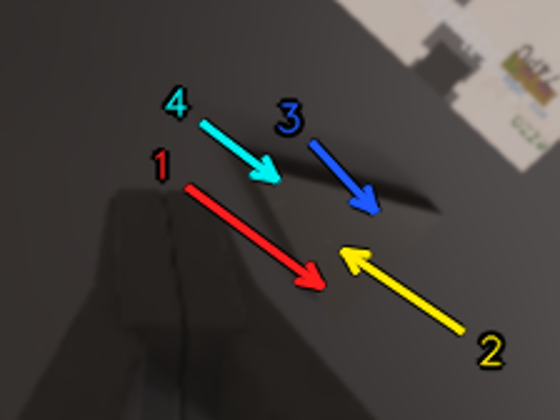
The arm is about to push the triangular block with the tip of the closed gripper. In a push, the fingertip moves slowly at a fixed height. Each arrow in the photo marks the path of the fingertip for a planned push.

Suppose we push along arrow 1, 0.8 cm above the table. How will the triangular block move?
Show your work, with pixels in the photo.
The push goes from (188, 188) to (320, 285).
In the photo, it goes mostly right.
The center of mass is at (336, 227).
The push's line passes below the center of mass.
Pushing right, below the center of mass, turns it counterclockwise.
Answer: It slides, and turns counterclockwise by about 15° (seen from above).
